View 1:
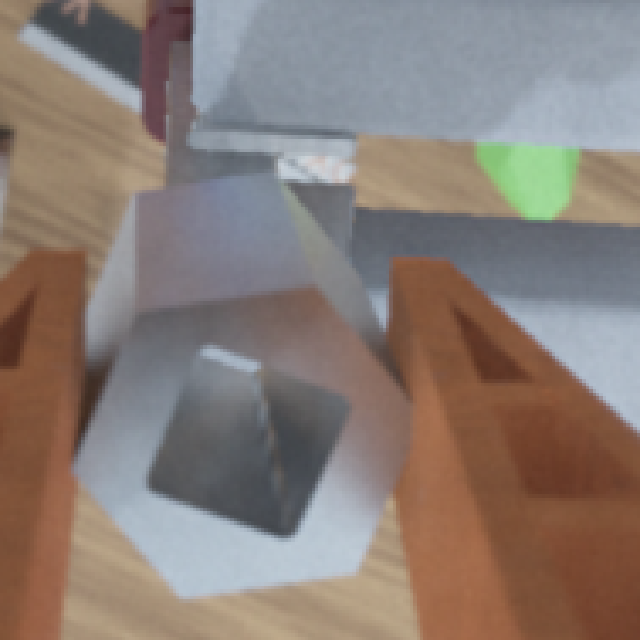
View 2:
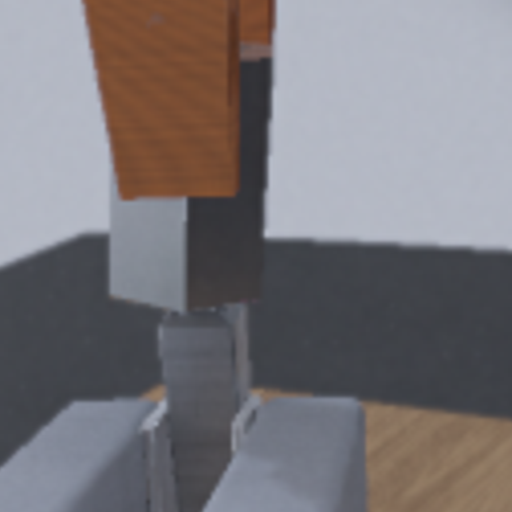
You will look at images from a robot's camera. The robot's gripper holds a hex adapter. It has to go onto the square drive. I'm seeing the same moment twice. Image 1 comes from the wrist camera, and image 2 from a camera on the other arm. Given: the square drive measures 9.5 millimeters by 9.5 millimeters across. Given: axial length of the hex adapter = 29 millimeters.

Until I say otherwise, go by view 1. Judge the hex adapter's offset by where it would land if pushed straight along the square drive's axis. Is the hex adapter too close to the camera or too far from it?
Too far
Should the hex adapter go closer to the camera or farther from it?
Closer
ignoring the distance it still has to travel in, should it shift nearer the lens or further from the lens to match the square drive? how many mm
nearer the lens, 1.6 mm
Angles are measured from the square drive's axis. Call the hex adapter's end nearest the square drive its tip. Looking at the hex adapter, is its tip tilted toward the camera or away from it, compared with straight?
away
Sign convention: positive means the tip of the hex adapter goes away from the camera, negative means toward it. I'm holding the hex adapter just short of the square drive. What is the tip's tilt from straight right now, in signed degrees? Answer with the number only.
6
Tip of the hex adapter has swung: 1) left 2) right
1
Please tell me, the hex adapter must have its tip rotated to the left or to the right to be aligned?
To the right.
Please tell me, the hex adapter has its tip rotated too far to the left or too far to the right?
Too far to the left.
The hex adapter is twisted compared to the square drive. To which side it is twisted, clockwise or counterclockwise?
Clockwise
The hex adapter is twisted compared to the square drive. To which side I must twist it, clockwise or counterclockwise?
Counterclockwise
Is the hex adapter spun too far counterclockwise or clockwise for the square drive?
Clockwise
